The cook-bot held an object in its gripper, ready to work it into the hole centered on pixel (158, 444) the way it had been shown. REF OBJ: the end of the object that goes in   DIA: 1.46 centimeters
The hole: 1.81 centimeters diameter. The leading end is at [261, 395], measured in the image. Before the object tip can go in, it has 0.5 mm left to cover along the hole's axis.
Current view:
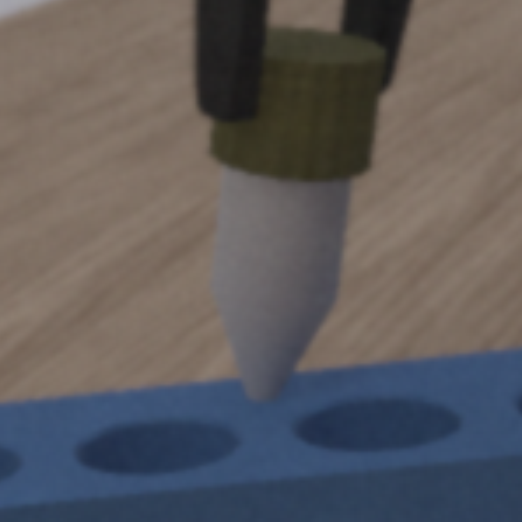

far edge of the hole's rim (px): [157, 418]
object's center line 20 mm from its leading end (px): [280, 234]
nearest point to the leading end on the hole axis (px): [157, 440]
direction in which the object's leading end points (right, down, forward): [-0.05, 0.94, 0.33]
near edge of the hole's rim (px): [158, 472]
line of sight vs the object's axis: 68.4°
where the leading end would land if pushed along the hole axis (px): [262, 399]
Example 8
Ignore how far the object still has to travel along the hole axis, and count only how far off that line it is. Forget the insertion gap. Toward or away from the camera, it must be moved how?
Toward the camera
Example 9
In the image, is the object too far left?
No
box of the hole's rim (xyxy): [78, 417, 238, 473]
